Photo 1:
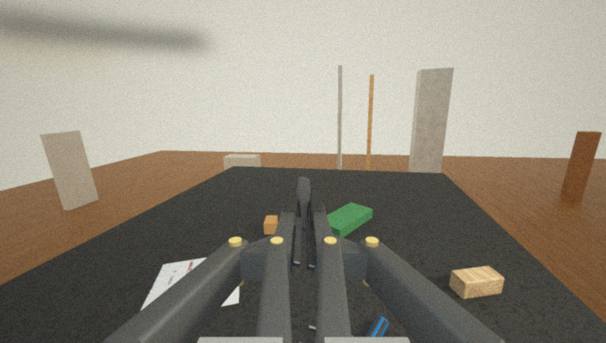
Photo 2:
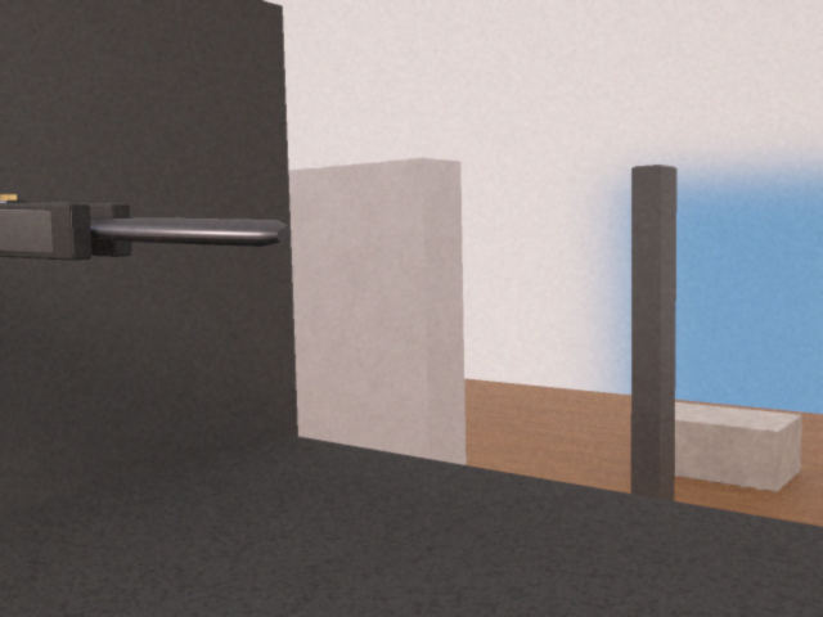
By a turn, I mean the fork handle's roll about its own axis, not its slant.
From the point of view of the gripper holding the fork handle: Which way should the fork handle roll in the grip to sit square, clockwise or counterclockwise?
Counterclockwise

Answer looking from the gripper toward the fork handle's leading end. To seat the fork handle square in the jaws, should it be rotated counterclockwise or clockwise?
Counterclockwise

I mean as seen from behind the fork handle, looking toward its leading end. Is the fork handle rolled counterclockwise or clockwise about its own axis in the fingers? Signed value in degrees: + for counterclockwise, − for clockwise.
-15

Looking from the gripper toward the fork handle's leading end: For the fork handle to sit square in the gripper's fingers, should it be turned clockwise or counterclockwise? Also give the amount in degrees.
Counterclockwise, 15°
